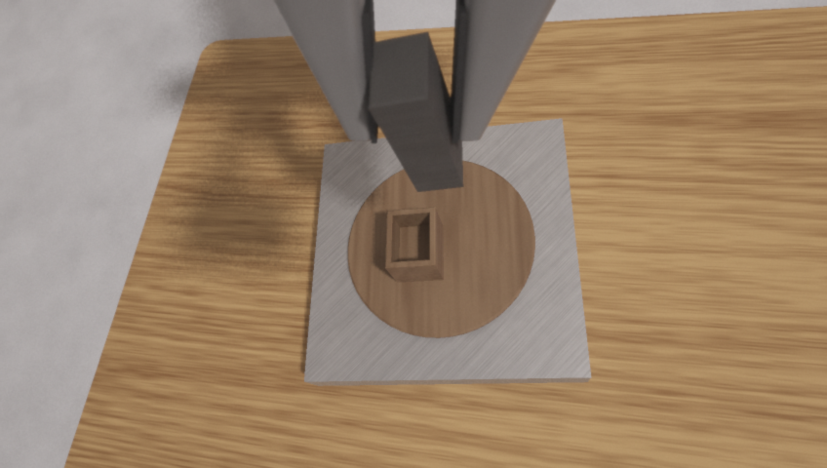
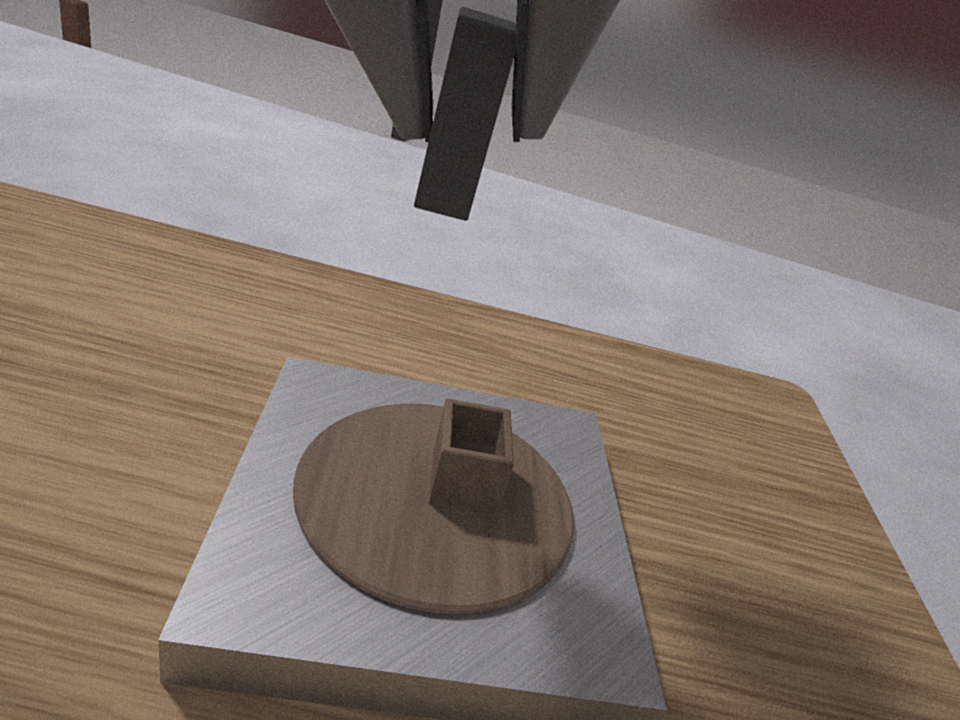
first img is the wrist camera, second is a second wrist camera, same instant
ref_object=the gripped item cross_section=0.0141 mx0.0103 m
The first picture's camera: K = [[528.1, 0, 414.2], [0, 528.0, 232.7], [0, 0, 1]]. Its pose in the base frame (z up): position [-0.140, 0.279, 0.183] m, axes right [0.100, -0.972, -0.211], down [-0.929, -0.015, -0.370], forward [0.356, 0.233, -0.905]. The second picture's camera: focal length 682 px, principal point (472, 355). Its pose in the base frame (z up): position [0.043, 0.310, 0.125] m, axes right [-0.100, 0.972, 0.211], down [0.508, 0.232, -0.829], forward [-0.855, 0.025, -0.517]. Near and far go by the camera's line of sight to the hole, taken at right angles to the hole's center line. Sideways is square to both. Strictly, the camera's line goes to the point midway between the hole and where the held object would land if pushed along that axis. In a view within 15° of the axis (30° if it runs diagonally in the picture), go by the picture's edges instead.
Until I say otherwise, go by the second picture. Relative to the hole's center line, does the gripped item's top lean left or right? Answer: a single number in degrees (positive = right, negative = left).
+3.0
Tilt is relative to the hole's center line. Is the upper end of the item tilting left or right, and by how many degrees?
Right, 3.0 degrees
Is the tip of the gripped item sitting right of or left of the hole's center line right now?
left
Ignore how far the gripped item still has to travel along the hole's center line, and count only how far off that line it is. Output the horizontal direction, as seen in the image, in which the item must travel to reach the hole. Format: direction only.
right
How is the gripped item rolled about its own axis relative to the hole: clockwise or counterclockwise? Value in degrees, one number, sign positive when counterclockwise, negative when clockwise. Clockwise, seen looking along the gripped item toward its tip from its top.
0.0
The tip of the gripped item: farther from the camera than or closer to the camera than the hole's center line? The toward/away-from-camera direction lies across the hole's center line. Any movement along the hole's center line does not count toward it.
farther
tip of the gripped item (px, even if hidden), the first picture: (440, 162)
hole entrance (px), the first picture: (410, 236)
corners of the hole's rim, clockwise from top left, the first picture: (392, 215), (429, 212), (429, 259), (390, 261)
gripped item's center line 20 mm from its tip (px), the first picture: (417, 111)
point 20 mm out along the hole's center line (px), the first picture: (394, 211)
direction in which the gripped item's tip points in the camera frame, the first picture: [0.26, 0.37, 0.89]
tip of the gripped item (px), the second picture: (442, 202)
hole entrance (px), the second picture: (478, 428)
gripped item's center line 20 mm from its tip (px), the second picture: (469, 96)
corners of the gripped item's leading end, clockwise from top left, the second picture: (420, 184), (466, 197), (465, 221), (415, 208)
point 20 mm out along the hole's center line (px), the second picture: (498, 355)
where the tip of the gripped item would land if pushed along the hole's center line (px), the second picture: (401, 406)
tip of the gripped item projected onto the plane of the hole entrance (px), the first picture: (467, 241)
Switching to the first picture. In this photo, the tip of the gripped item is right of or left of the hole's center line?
right
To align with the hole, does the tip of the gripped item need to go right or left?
left
